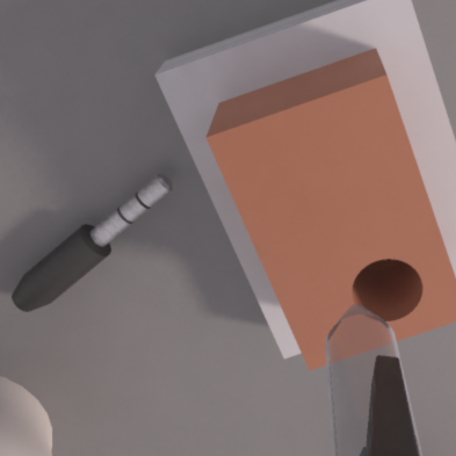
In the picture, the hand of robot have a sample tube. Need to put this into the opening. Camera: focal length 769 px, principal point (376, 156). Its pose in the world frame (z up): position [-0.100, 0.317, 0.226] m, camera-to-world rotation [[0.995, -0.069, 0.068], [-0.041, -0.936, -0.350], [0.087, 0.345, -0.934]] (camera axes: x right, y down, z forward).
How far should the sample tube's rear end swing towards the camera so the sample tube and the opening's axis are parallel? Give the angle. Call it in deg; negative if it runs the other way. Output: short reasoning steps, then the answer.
If it were straight, the sample tube would be seen about 32° from end-on
It's seen about 32° from end-on
Its rear end leans 32 - 32 = 0°
Final answer: 0

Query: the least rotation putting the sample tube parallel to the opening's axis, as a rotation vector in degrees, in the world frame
[0, -1, 0]

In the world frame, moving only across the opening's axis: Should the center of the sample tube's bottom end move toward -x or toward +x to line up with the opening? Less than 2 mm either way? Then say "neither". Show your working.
Move to the right ≈ 8.7 mm, along [1.00, 0.09, 0.00]
Move further from the camera ≈ 6.4 mm, along [0.09, -1.00, 0.00]
x: 8.7 × 1.0 + 6.4 × 0.09 = 9.3 mm
Final answer: +x

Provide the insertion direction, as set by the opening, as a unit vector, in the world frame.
[0.00, 0.00, -1.00]

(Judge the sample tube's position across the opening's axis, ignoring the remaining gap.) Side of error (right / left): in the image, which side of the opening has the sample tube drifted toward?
Left

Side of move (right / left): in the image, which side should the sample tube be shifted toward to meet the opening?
Right

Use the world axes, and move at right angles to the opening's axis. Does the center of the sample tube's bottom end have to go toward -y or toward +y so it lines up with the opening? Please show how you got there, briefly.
Move to the right ≈ 8.7 mm, along [1.00, 0.09, 0.00]
Move further from the camera ≈ 6.4 mm, along [0.09, -1.00, 0.00]
y: 8.7 × 0.09 + 6.4 × -1.0 = -5.6 mm
Final answer: -y

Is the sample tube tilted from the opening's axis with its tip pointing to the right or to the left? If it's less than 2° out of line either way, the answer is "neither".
neither

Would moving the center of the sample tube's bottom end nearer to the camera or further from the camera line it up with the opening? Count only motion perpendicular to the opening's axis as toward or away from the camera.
further

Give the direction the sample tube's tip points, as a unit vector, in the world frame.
[-0.02, 0.00, -1.00]

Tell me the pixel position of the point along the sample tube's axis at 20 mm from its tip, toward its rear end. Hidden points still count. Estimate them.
(363, 359)

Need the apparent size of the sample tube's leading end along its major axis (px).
16

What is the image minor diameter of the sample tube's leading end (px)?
14

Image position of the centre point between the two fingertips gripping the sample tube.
(376, 414)

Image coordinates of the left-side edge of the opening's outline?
(352, 296)

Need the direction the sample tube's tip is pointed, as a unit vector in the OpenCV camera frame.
[-0.11, -0.35, 0.93]

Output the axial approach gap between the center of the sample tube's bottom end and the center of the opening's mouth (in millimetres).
17.6

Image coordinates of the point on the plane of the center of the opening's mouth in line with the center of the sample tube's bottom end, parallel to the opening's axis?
(351, 275)
